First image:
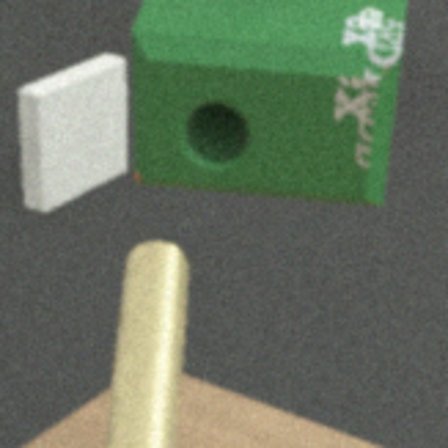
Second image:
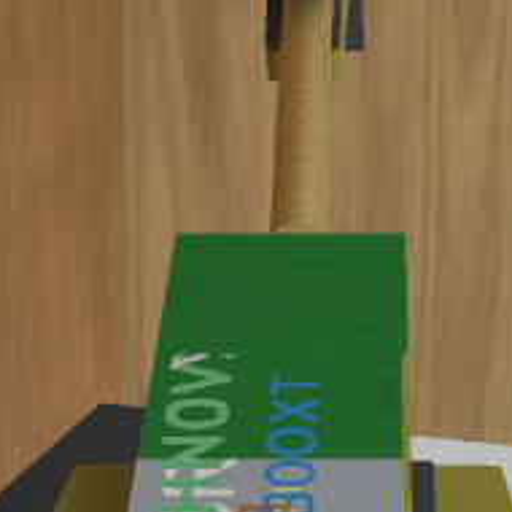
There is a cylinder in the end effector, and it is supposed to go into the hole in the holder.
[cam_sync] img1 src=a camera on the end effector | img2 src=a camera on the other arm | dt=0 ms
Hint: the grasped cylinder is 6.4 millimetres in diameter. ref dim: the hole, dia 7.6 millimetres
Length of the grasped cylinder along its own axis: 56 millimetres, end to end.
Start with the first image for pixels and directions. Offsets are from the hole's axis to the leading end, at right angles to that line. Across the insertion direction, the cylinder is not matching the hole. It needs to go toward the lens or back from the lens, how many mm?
Toward the lens, 1.0 mm.
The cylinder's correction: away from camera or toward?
Toward the camera.
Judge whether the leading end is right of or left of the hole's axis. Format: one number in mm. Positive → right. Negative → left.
-2.2
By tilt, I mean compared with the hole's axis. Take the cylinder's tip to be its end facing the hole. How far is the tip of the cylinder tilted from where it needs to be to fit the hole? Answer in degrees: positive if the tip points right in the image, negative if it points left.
-6°
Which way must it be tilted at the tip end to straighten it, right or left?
right
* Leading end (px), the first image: [157, 268]
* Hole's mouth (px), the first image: [215, 136]
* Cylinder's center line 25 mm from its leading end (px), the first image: [142, 425]
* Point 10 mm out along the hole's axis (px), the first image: [203, 180]
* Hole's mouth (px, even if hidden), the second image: [290, 396]
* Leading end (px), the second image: [298, 244]
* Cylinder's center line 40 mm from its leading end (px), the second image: [306, 30]
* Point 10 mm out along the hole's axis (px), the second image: [294, 328]
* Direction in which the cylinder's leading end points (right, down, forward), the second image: [0.01, 0.81, -0.59]
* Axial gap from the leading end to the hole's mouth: 27.3 mm
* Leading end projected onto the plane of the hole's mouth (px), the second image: [286, 413]
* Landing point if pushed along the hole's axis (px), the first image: [195, 137]
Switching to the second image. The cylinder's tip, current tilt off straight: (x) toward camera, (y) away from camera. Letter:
y
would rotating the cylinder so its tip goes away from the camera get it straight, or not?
no
